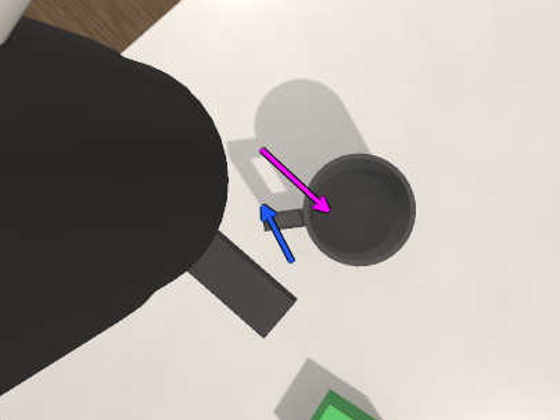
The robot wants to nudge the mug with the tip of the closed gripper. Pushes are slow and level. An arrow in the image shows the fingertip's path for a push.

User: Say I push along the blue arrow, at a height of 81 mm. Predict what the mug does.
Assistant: It slides, and turns clockwise by about 20° (seen from above).
